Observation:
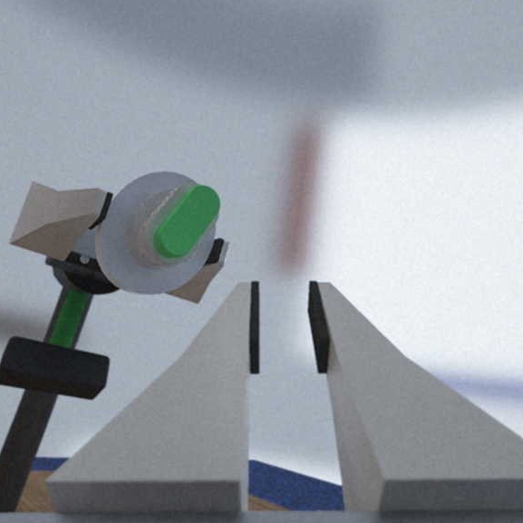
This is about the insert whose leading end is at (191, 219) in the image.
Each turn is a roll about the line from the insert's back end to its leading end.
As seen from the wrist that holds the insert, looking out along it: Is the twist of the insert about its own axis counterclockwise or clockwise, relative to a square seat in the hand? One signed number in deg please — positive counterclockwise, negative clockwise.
20
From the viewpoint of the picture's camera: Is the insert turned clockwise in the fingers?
yes
